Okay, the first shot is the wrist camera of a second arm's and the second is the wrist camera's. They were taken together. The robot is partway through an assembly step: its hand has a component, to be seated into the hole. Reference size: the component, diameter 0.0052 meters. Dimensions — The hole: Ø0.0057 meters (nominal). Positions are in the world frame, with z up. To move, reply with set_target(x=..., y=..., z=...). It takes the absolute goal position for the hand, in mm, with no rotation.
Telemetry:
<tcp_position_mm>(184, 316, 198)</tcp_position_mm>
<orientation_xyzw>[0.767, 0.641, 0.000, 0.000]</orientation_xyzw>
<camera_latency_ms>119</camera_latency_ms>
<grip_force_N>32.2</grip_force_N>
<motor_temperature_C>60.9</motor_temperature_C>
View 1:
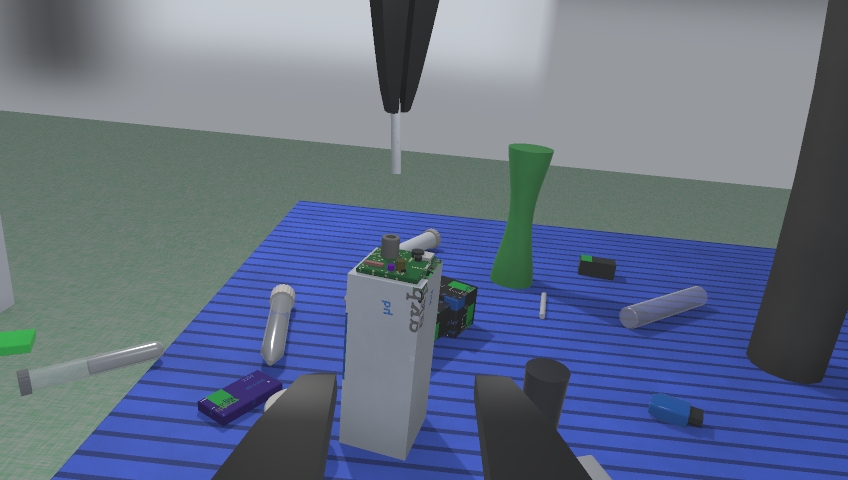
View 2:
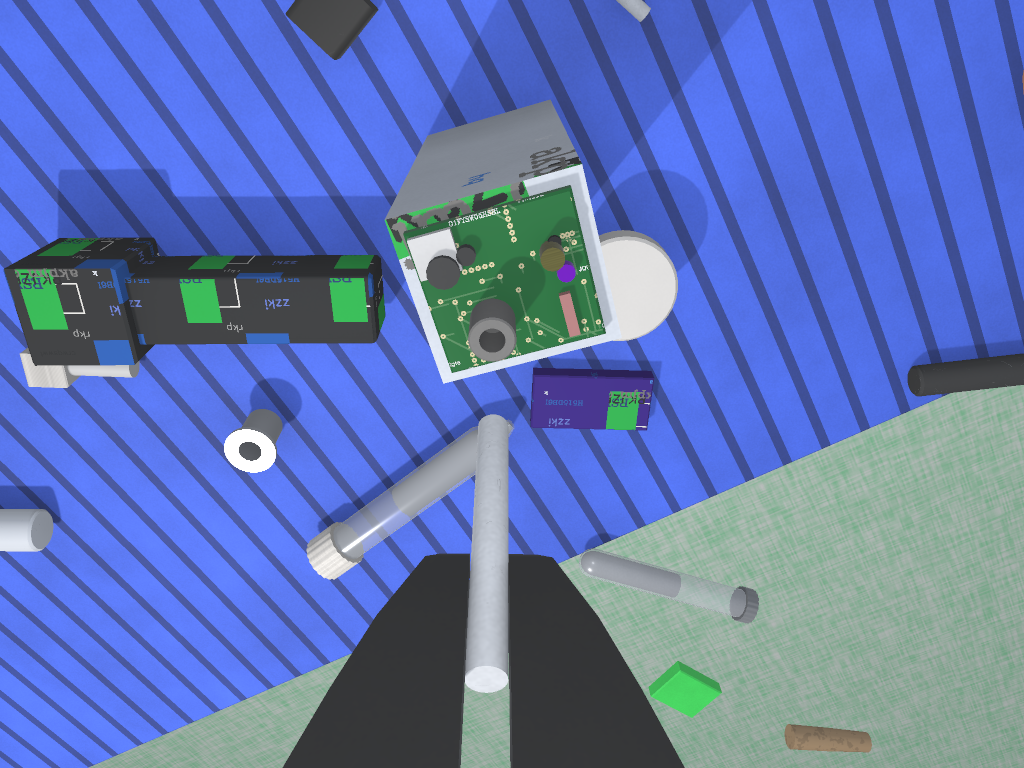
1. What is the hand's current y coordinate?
316 mm

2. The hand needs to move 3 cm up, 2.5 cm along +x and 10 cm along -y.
set_target(x=209, y=216, z=228)

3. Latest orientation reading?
[0.767, 0.641, 0.000, 0.000]
